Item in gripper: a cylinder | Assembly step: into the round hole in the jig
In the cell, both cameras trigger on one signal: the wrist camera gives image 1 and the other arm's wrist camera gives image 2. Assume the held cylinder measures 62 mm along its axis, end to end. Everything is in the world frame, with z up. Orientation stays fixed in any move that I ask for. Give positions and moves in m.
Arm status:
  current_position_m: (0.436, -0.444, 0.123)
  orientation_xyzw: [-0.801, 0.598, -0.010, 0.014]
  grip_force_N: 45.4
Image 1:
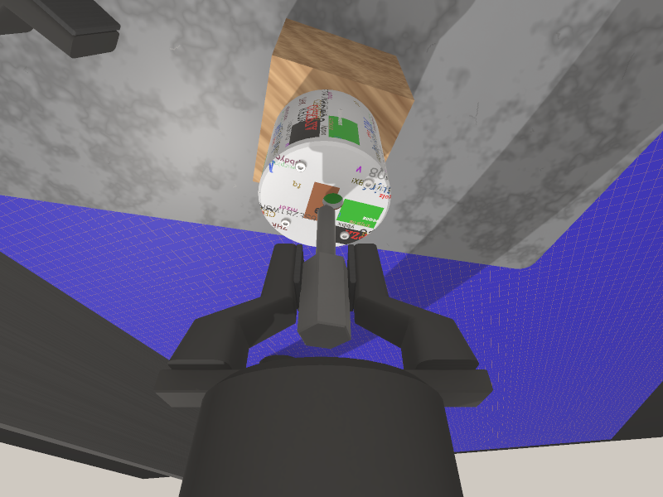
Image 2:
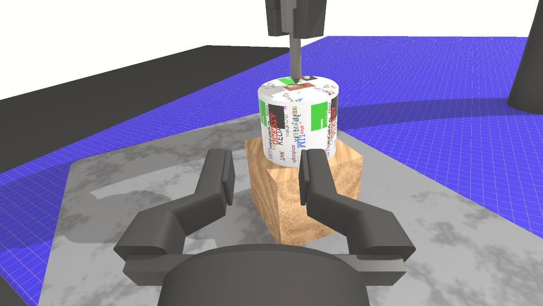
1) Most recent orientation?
[-0.801, 0.598, -0.010, 0.014]

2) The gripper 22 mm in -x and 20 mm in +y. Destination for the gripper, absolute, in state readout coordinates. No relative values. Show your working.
Now at (0.436, -0.444, 0.123)
Move by (-0.022, 0.020, 0.000)
x: 0.436 - 0.022 = 0.414
y: -0.444 + 0.020 = -0.424
z: 0.123 + 0.000 = 0.123
Answer: (0.414, -0.424, 0.123)
